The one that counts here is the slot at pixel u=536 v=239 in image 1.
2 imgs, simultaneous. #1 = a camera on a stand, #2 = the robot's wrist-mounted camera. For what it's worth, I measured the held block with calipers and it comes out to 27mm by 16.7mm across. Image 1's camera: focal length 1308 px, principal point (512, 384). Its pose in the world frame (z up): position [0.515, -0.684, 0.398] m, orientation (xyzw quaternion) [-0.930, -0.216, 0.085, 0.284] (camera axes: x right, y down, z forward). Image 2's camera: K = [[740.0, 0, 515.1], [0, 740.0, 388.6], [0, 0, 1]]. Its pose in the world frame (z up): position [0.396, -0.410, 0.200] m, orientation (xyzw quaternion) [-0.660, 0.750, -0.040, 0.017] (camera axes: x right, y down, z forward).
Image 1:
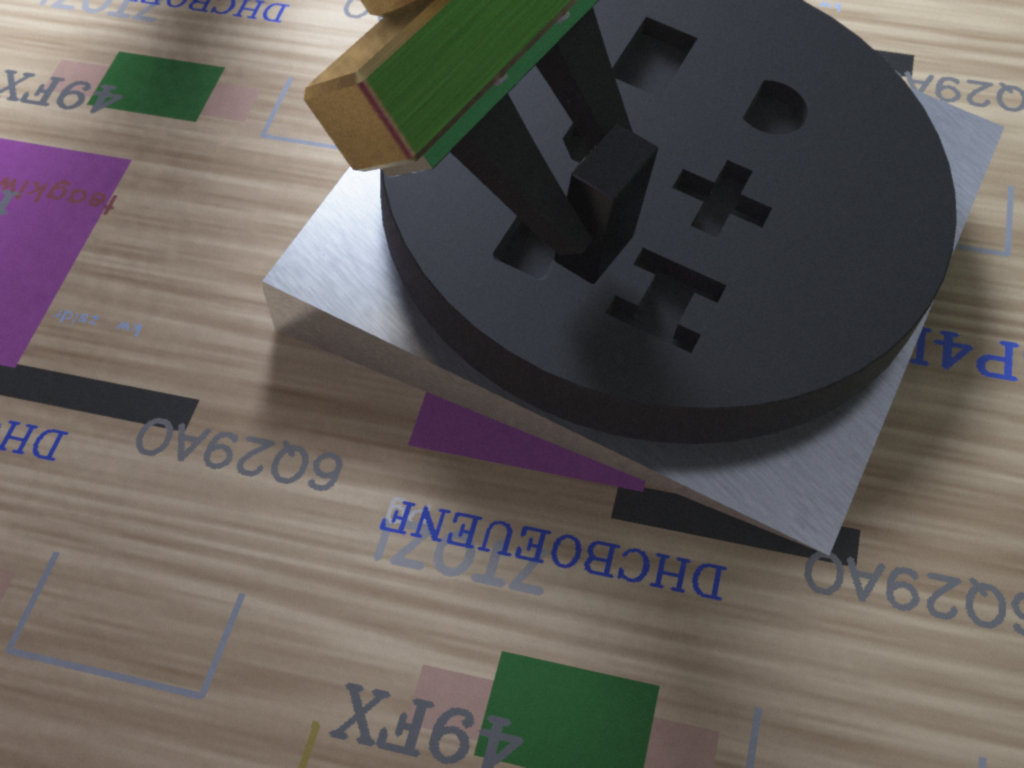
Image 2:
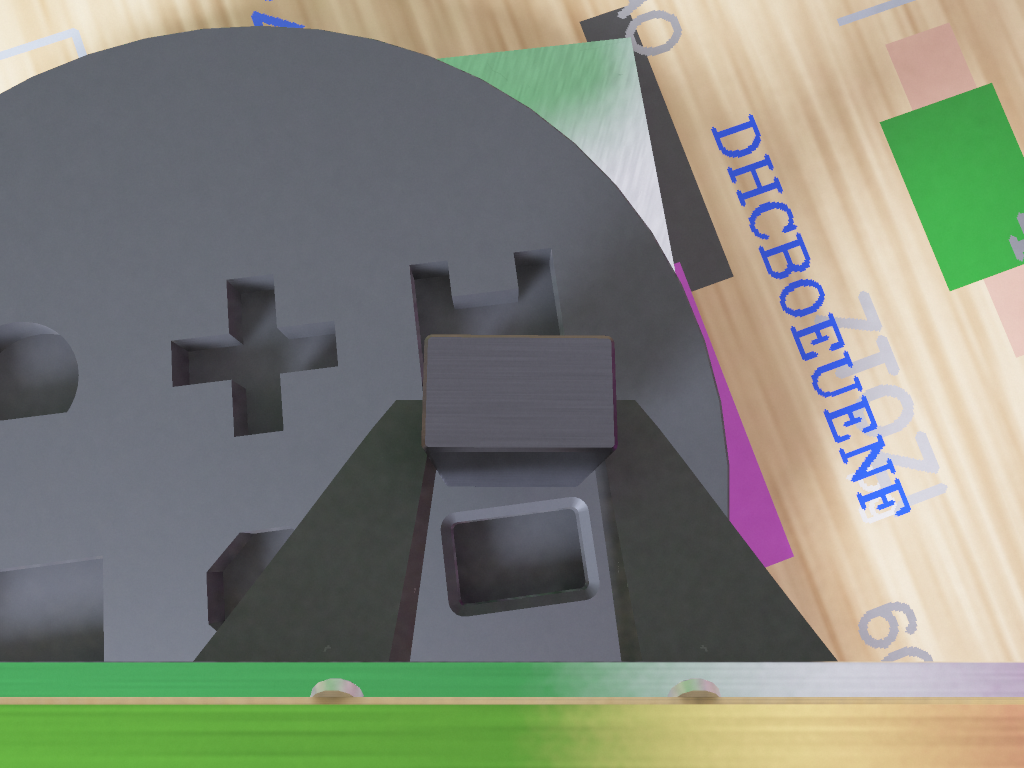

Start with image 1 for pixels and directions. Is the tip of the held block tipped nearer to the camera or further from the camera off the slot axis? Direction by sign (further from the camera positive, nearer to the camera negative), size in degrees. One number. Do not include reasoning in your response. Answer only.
+1.2
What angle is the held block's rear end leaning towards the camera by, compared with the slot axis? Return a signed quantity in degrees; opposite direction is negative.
+1.2
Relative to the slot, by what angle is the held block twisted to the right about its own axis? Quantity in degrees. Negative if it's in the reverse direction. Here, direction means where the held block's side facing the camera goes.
-7.5
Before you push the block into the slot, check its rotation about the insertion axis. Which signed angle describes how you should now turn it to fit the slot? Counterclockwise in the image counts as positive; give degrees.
+7.5°
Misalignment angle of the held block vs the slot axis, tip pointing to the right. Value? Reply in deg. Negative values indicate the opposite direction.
-0.3
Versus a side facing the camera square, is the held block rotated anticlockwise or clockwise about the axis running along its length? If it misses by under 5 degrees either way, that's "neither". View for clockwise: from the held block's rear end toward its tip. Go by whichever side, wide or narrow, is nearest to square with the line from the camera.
clockwise
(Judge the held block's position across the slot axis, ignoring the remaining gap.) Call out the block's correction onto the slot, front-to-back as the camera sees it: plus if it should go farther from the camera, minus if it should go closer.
+7.5 mm
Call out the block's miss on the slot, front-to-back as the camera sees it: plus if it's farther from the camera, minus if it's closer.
-7.5 mm
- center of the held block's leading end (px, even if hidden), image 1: (593, 248)
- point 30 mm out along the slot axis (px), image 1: (545, 185)
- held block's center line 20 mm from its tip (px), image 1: (602, 213)
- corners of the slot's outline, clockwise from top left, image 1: (531, 203), (574, 222), (541, 276), (497, 256)
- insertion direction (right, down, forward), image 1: [-0.09, 0.51, 0.85]
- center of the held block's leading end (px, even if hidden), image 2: (512, 445)
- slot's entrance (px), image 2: (519, 555)
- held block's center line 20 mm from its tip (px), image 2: (515, 427)
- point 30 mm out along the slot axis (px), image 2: (522, 556)
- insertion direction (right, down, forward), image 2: [-0.01, 0.22, 0.98]
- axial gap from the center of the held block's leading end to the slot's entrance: 11.0 mm
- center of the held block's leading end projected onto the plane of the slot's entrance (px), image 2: (512, 452)
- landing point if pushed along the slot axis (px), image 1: (589, 267)
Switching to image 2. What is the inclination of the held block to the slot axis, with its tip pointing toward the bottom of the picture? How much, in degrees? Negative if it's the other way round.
+0.8
